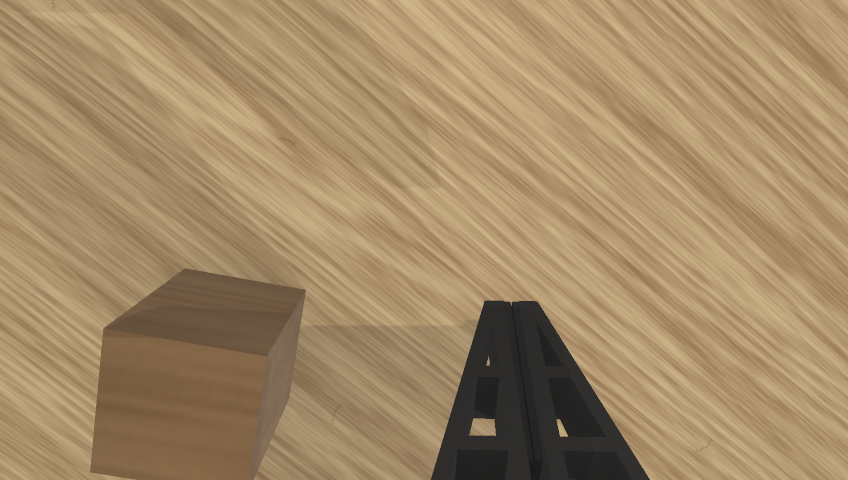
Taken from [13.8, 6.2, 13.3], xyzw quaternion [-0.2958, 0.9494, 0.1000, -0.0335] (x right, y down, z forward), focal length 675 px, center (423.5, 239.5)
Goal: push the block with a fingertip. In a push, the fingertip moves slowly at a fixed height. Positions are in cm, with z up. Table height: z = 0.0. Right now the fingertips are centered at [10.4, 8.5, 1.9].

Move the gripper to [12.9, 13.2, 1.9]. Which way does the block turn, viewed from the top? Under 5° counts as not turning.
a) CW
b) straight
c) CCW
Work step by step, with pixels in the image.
The push goes from [508, 317] to [243, 443].
In the image, it goes mostly left.
The center of mass is at [211, 369].
The push's line passes below the center of mass.
Pushing left, below the center of mass, turns it clockwise.
Answer: a
